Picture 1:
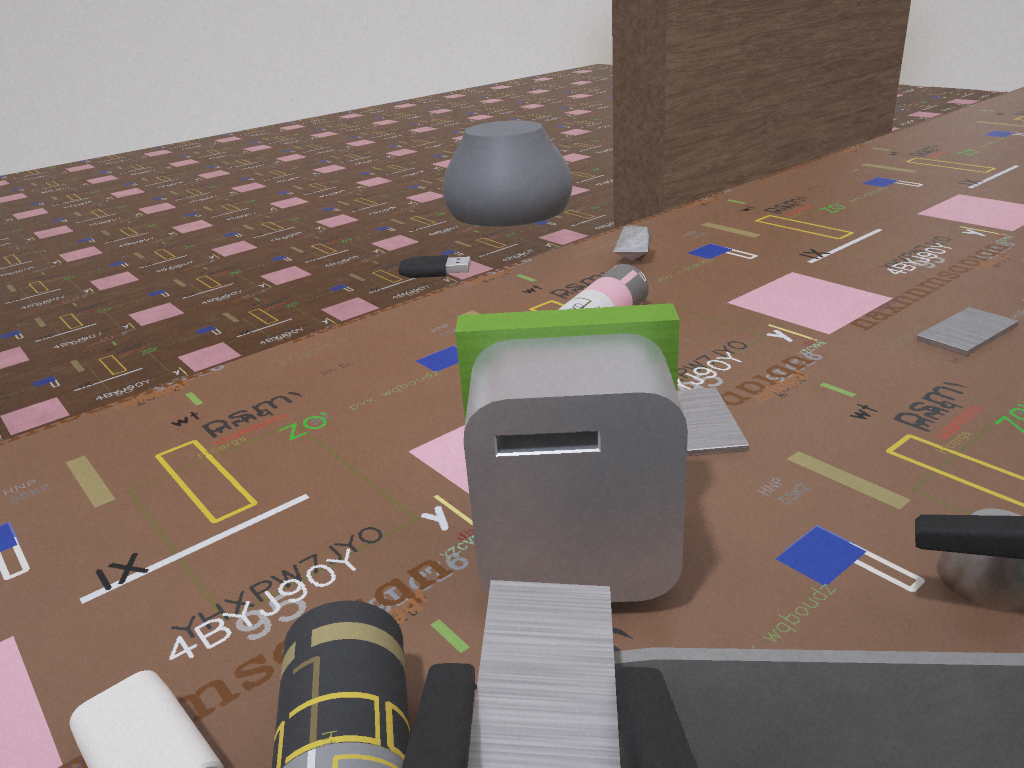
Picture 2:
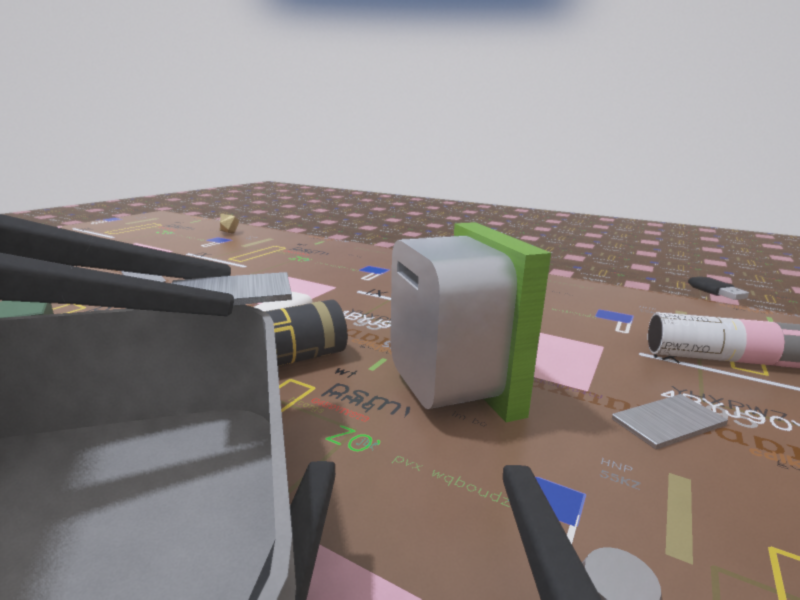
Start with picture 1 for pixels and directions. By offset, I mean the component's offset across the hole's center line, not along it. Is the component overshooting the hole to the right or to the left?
left

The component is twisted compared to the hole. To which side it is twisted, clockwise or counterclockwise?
Clockwise

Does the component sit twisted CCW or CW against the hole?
It sits twisted 4° CW.

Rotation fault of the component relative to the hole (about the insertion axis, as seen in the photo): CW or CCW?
CW

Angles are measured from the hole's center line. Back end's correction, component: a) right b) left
a
